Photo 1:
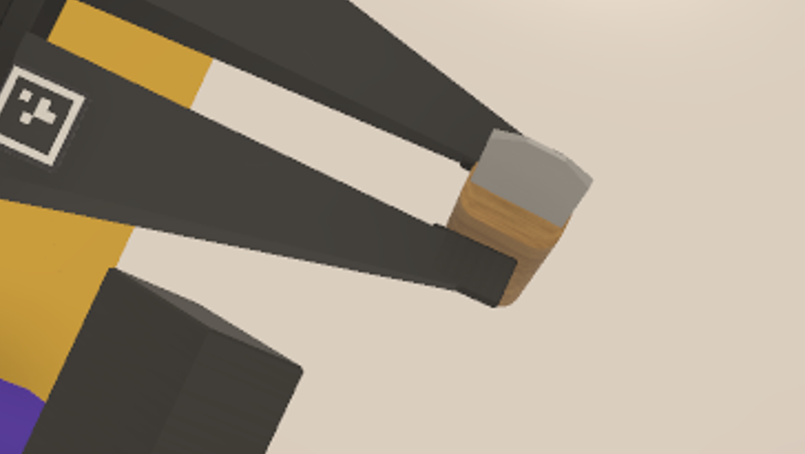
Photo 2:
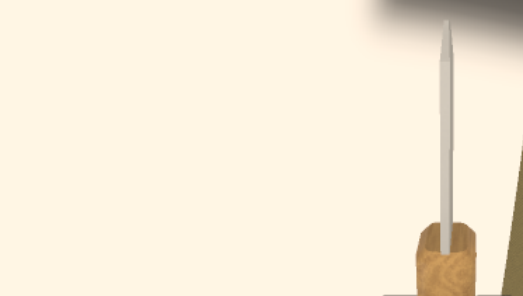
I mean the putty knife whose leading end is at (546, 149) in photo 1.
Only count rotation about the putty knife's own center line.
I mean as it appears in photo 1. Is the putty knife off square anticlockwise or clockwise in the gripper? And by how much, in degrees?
clockwise, 2.6°
